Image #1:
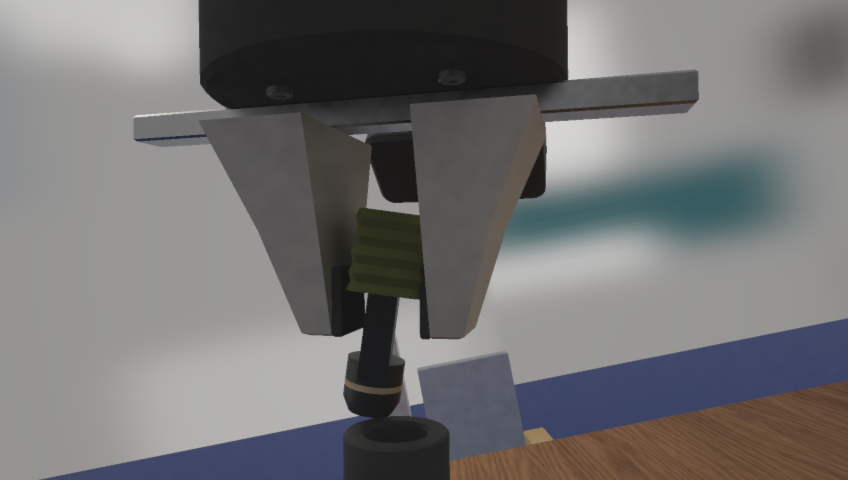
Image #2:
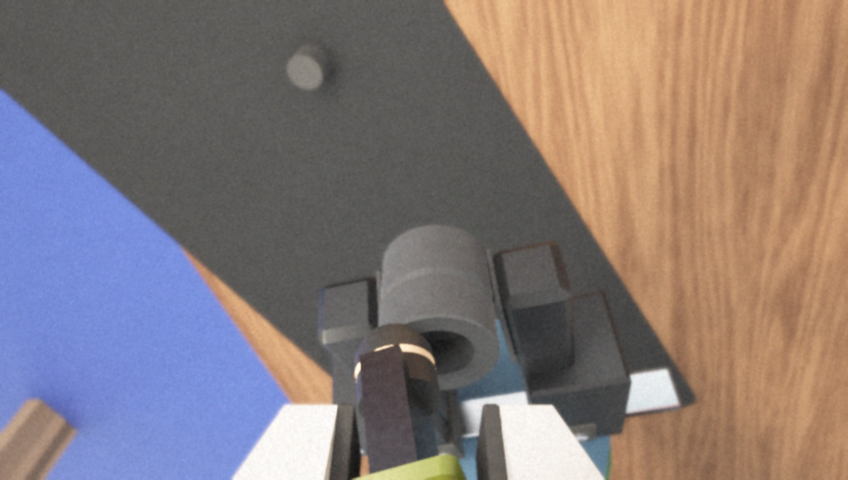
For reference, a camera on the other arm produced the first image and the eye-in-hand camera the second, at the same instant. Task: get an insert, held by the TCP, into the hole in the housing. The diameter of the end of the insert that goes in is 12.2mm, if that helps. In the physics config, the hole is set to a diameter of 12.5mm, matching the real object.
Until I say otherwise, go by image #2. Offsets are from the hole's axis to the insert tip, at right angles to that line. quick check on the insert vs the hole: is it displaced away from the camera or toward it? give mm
toward the camera, 6.2 mm

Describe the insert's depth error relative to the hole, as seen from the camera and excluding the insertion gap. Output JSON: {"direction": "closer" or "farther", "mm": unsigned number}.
{"direction": "closer", "mm": 6.2}

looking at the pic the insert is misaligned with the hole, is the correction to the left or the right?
to the right

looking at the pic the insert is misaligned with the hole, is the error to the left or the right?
to the left

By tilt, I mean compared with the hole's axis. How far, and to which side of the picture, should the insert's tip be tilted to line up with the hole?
9° to the right

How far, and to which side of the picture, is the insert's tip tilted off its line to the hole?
9° to the left

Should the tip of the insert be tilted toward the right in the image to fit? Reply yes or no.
yes
